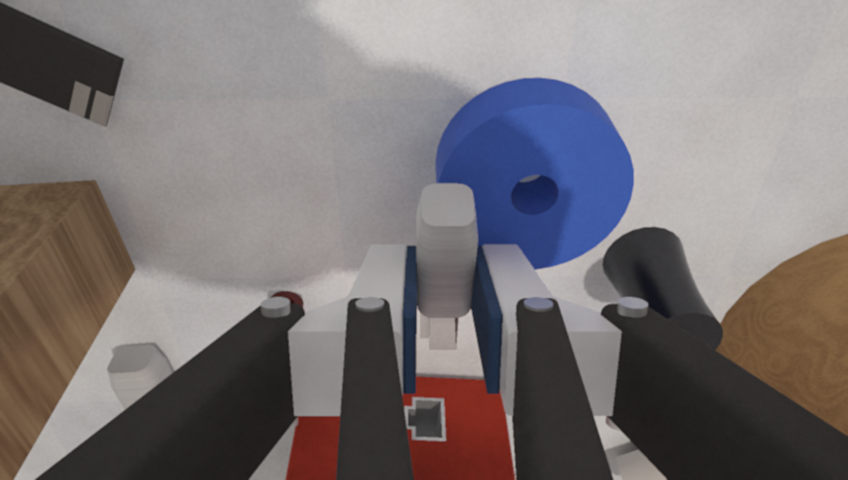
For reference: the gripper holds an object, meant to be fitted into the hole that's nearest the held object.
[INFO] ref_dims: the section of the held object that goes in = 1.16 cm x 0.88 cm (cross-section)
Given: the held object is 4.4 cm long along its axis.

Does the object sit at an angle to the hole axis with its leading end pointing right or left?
right
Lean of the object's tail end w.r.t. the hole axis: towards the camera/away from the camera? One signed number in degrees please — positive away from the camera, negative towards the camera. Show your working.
If it were straight, the object would be seen about 45° from end-on
It's seen about 34° from end-on
Its tail end leans 45 - 34 = 11° towards the camera, so its leading end points away from the camera
Answer: -11
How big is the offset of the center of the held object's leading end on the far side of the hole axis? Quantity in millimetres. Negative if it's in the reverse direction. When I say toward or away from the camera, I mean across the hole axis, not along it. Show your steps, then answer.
Leading end at (441, 330), hole at (428, 418)
Gap along the axis ≈ 35.4 mm
Pushed straight in, it lands at (428, 418)
Its miss has a component of 0.1 px away from the camera
Scale that way ≈ 2.94 px/mm
Offset = 0.1 / 2.94 = 0.0 mm
Answer: 0.0
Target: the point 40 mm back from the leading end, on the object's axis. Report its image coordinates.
(447, 218)
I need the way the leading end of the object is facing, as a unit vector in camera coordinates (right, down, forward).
[0.00, 0.68, 0.73]
